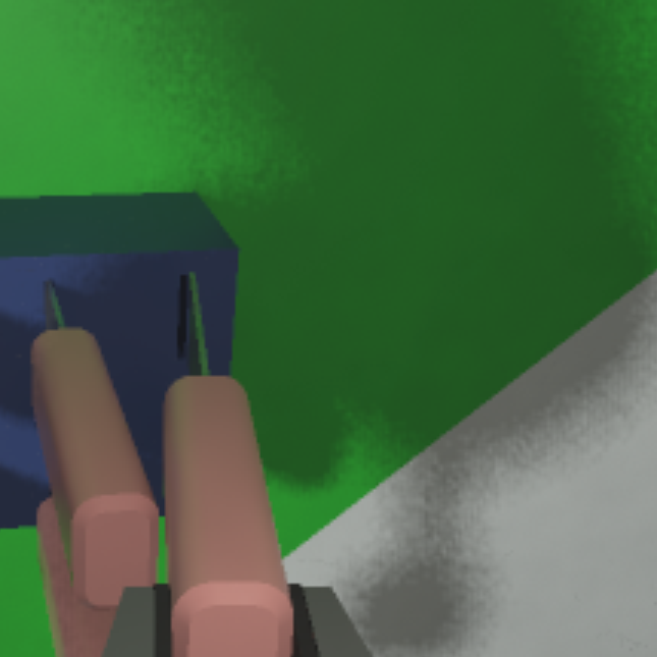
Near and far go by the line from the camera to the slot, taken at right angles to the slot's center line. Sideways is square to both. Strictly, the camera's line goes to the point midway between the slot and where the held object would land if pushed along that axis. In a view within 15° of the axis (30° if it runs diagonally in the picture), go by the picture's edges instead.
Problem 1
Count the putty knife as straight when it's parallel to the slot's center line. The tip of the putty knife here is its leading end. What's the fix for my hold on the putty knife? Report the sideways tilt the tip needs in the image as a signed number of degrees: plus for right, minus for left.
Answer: -7°
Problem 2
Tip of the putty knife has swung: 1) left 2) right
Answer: 2
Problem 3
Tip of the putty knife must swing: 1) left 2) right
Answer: 1
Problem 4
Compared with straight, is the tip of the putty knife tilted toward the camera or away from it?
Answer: The tip is tilted 9° away from the camera.
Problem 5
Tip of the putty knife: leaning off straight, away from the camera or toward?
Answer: Away
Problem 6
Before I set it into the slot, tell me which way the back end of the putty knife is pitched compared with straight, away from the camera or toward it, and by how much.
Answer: Toward the camera by 9°
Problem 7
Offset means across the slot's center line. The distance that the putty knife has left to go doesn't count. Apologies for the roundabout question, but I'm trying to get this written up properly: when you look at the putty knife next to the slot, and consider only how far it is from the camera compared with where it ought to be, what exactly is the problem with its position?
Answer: It's too close to the camera
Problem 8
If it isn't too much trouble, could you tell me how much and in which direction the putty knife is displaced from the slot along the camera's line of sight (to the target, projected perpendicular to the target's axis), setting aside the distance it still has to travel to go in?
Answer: 5.5 mm toward the camera
